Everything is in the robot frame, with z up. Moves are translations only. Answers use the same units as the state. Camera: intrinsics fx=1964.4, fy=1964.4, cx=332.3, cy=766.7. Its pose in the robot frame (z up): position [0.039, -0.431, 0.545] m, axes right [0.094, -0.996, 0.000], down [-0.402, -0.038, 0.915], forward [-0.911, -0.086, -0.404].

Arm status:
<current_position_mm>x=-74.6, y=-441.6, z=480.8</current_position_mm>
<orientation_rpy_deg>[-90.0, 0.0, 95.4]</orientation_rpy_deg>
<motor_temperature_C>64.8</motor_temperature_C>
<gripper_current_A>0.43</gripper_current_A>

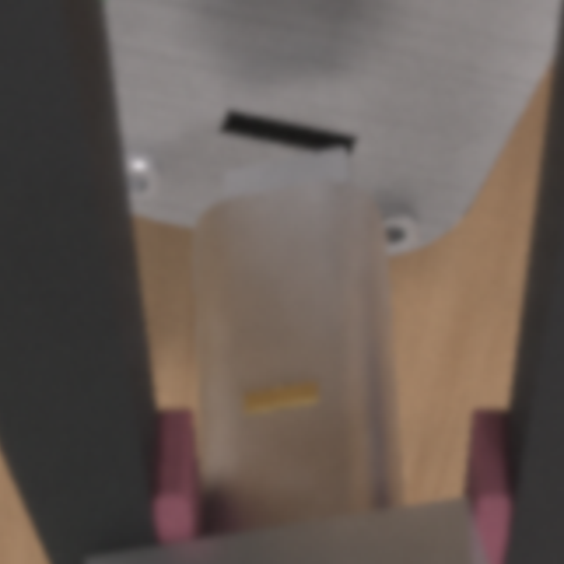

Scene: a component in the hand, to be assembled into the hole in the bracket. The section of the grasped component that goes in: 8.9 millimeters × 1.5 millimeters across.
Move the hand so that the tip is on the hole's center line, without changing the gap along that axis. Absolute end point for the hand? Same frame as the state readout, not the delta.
x=-76.2, y=-441.8, z=480.8
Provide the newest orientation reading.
[-90.0, 0.0, 95.4]
